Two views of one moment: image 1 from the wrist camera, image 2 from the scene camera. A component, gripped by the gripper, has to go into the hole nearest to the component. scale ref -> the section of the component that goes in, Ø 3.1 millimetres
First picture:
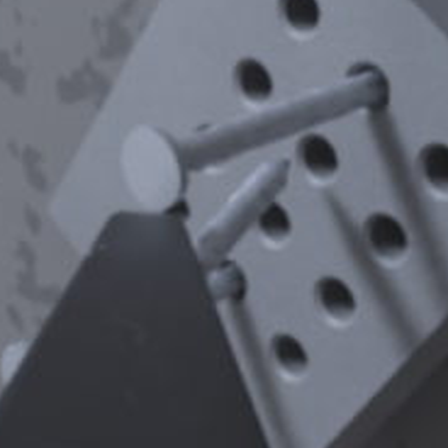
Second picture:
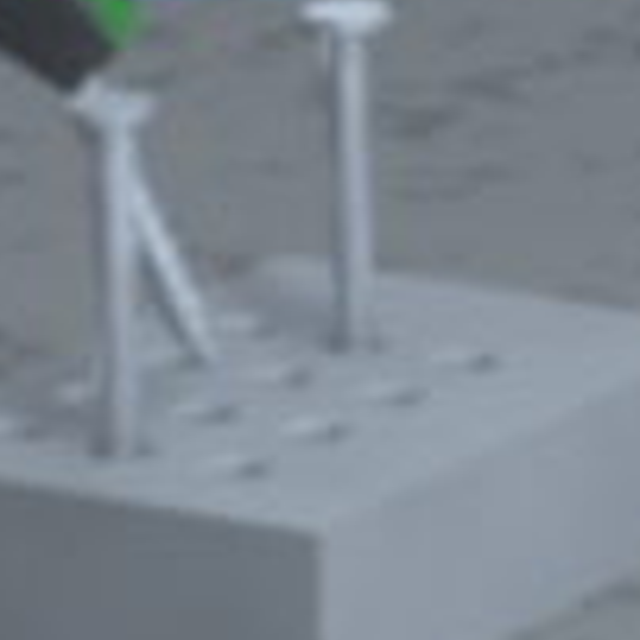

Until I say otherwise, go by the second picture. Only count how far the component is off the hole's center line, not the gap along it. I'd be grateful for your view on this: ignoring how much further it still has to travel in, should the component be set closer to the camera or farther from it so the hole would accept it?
farther
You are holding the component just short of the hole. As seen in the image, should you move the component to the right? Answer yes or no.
No
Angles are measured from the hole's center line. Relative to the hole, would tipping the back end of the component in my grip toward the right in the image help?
Yes
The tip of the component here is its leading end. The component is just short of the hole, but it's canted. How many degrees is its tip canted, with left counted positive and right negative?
-21.5°
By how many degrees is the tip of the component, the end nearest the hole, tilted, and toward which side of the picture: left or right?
21.5° to the right
